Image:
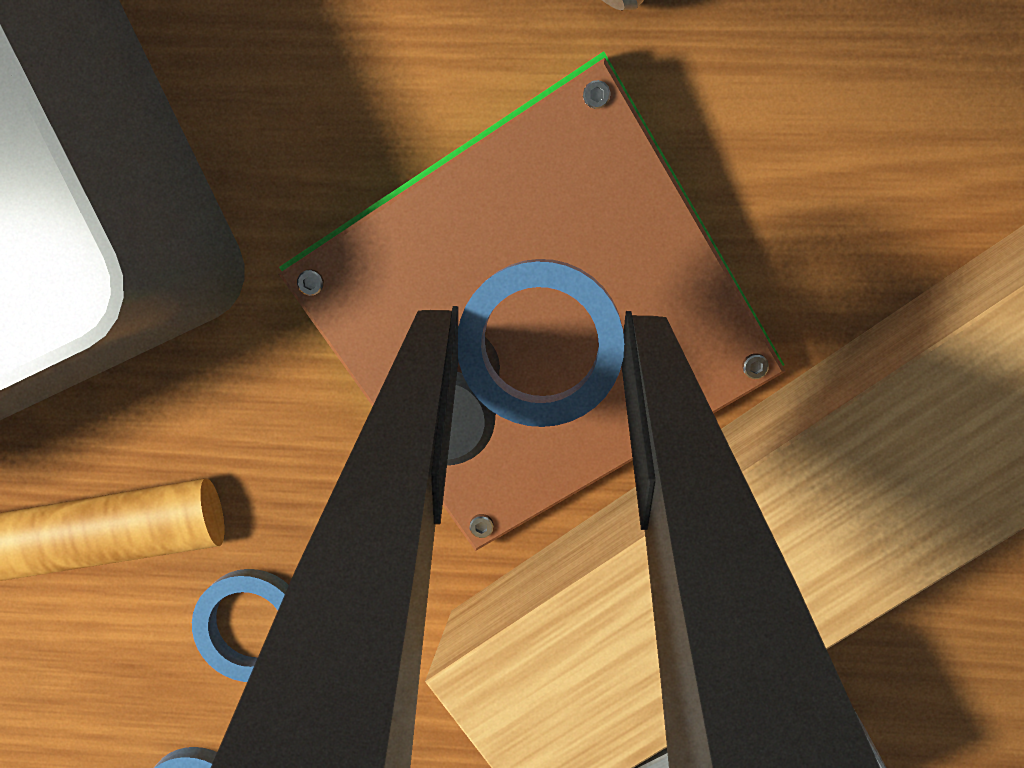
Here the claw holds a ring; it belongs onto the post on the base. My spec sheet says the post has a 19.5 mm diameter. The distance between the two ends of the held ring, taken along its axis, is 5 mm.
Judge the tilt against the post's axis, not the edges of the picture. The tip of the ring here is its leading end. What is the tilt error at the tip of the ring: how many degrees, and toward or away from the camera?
3° away from the camera
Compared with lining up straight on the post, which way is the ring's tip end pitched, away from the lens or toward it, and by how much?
Away from the lens, 3°
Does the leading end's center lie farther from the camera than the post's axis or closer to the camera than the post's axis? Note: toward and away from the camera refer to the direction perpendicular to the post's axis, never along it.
closer
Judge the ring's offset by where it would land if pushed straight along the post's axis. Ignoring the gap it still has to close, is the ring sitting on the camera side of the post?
Yes
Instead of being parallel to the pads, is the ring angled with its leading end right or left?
right
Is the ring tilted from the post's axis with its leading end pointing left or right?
right
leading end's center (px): (541,340)
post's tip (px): (443,421)
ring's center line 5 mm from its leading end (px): (539,345)
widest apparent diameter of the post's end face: 81 px
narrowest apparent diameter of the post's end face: 76 px
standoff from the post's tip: 4.7 mm
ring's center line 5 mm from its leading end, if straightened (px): (542,347)
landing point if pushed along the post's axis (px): (541,334)
